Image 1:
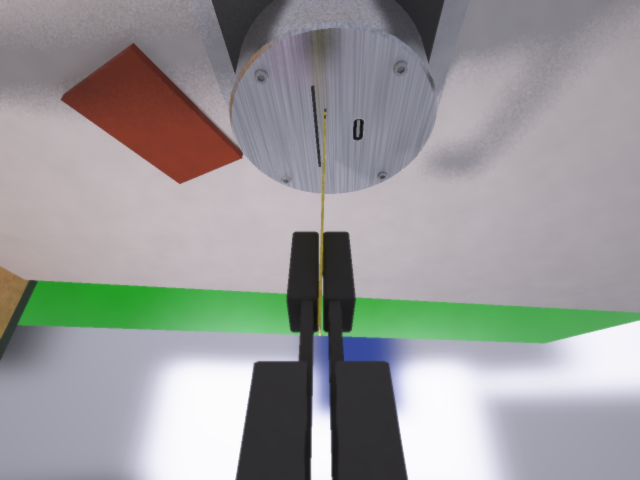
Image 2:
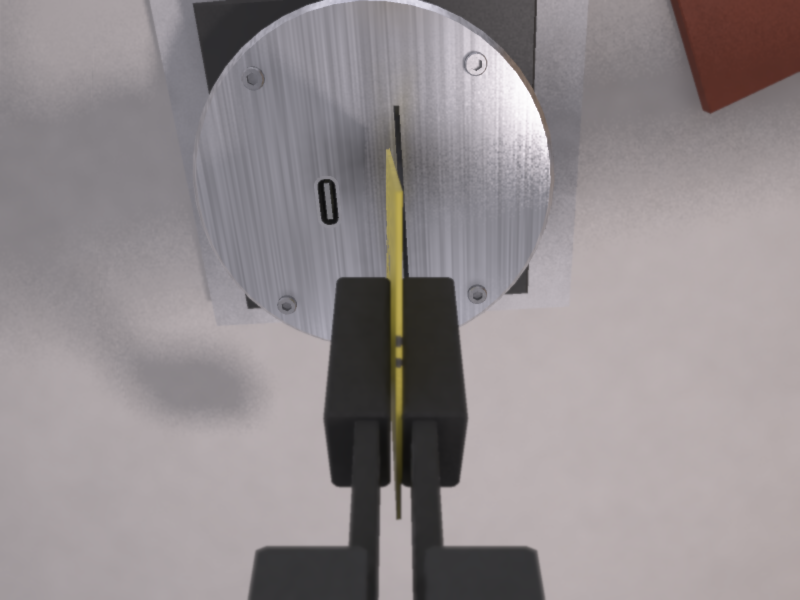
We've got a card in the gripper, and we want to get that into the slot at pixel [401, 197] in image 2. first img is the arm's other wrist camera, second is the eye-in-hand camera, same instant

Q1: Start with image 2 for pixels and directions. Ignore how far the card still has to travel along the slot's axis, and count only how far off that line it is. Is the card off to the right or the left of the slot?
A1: It's off to the left.
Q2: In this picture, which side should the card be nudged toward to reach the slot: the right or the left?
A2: It should be nudged toward the right.
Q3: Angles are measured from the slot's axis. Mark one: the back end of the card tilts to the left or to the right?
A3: right
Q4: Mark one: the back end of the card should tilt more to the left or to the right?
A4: left
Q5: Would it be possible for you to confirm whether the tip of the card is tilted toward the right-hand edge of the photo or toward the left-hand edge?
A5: It is tilted toward the left-hand edge.
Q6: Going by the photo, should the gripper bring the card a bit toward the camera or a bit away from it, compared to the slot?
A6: A bit toward the camera, 7.6 mm.
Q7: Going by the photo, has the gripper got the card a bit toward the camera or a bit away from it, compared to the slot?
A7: A bit away from the camera, 7.6 mm.
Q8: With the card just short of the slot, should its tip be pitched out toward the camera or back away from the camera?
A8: Out toward the camera
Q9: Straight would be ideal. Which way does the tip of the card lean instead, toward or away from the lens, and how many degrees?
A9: Away from the lens, 8.8°
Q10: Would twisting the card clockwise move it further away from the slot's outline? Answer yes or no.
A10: Yes
